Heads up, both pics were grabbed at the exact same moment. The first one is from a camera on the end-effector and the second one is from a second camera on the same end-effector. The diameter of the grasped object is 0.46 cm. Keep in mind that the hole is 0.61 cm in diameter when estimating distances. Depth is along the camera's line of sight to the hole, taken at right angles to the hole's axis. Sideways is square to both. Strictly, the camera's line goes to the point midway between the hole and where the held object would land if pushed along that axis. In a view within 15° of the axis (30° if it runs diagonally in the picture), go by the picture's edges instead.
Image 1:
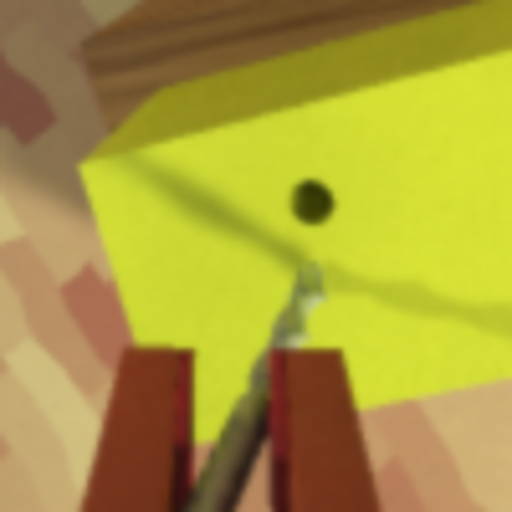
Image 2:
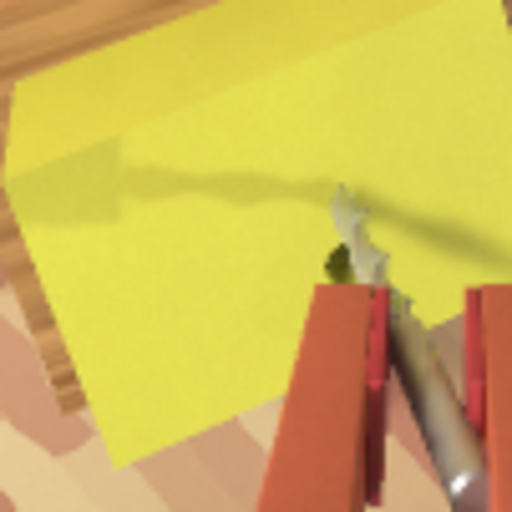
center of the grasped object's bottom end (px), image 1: [315, 278]
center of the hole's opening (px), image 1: [311, 203]
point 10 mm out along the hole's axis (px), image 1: [296, 231]
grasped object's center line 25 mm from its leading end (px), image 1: [275, 367]
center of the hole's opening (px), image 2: [349, 265]
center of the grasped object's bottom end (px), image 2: [343, 199]
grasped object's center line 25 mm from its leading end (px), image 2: [383, 289]
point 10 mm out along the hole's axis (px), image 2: [363, 300]
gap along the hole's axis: 1.6 mm
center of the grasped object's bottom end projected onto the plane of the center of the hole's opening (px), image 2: [341, 195]
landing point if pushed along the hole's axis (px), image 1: [317, 273]
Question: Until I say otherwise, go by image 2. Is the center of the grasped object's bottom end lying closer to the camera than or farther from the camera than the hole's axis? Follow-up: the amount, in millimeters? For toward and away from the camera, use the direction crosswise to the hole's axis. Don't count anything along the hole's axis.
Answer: 9.0 mm closer
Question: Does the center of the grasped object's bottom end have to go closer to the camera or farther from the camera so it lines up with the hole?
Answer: farther
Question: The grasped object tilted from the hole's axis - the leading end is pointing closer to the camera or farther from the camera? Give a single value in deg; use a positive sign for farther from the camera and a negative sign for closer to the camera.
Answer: 0
